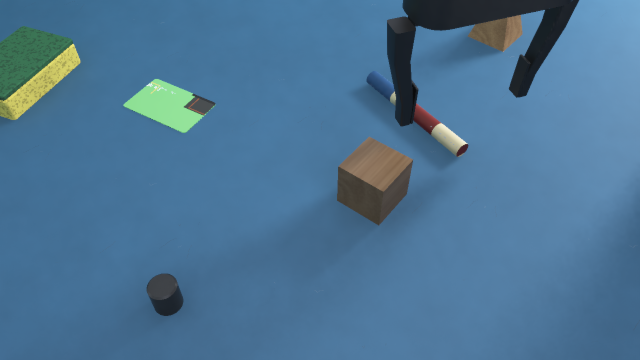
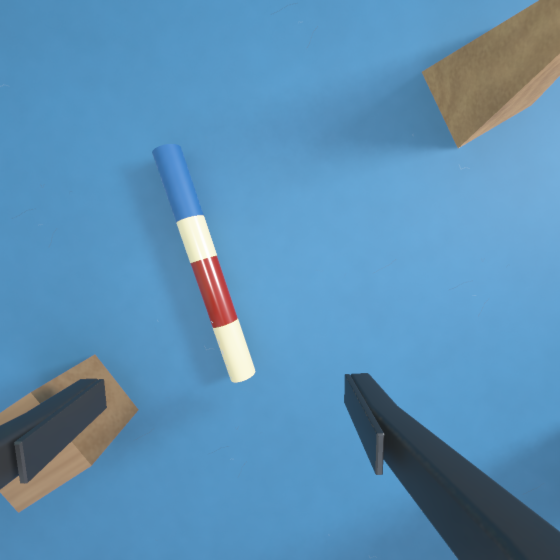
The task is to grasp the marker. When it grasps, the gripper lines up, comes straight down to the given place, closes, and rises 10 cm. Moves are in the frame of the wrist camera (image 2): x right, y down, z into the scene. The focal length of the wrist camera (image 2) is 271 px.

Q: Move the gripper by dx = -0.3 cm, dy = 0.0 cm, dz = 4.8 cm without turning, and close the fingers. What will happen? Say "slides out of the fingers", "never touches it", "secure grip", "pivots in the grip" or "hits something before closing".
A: secure grip

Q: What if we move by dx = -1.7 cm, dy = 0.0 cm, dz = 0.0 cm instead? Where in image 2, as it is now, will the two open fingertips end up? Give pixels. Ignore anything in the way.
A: [68, 393] and [306, 388]
